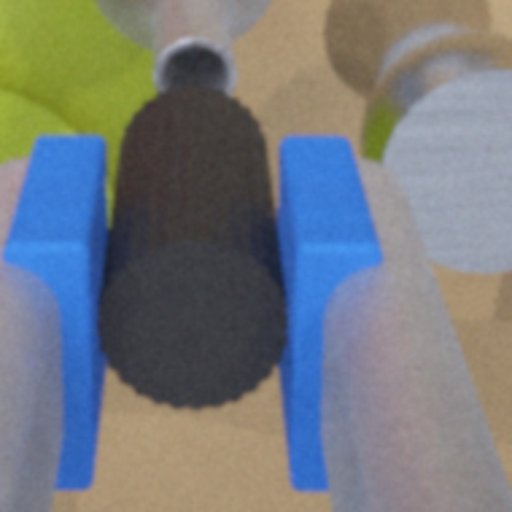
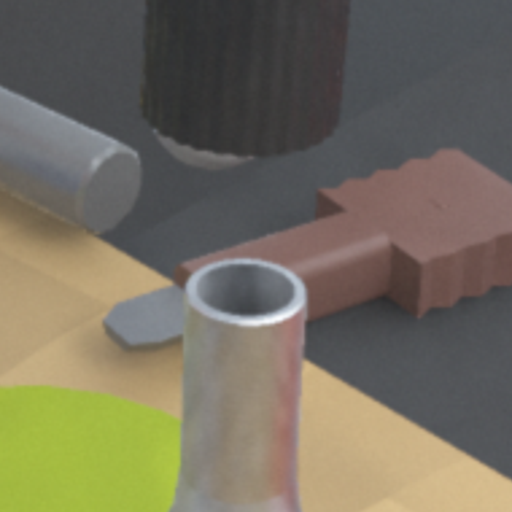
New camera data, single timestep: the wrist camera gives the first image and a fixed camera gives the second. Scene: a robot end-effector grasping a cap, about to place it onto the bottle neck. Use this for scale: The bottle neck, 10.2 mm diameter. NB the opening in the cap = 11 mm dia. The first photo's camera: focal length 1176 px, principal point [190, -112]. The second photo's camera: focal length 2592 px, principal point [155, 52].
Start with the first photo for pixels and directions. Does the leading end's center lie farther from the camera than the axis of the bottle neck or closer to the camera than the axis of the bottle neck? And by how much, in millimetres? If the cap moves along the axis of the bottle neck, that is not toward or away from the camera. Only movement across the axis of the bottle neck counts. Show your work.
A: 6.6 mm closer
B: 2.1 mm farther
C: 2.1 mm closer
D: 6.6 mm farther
The first photo: leading end at [193, 153], bottle neck at [195, 77]
The second photo: leading end at [239, 110], bottle neck at [245, 289]
Let g be the gap along the axis, d the offset away from the first photo's camera, and s the offset to the right in the first photo
s ≈ -1.0 mm
In the first photo it looks 8.2 mm out along the axis: 0.4 g + 0.91 d + 0.01 s = 8.2
In the second photo it looks 14.5 mm out along the axis: 0.85 g + 0.29 d - 0.44 s = 14.5
Solving: g = 15.8 mm, d = 2.1 mm
Answer: B
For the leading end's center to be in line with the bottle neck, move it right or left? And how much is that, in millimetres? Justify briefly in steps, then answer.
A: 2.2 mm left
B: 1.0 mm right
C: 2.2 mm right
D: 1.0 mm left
Leading end at [193, 153], bottle neck at [195, 77]
Gap along the axis ≈ 15.9 mm
Pushed straight on, it lands at [188, 93]
Its miss has a component of 8.5 px left
Scale that way ≈ 8.1 px/mm
Offset = 8.5 / 8.1 = 1.0 mm
Answer: B
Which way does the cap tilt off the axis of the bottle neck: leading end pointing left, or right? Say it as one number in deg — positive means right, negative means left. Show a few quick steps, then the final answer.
Leading end at [193, 153]
30 mm back along its center line: [193, 313]
If it were straight, that would be at [207, 317]
The difference has a component of 13.6 px left
At about 11.64 px/mm, that's 13.6 / 11.64 = 1.2 mm
Its rear end leans asin(1.2 / 30) = 2° that way, so its leading end points right
Answer: 2
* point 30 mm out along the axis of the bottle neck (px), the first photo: [208, 201]
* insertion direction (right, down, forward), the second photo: [-0.02, 0.89, 0.45]
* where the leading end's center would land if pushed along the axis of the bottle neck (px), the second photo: [233, 276]
